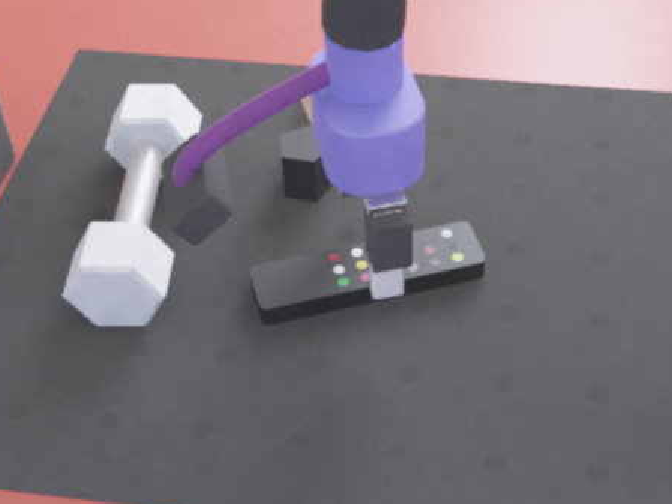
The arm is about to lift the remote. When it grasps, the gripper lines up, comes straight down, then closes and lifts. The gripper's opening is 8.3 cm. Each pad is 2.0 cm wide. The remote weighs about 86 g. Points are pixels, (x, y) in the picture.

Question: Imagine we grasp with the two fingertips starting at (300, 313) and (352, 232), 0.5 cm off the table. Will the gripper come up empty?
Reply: Yes
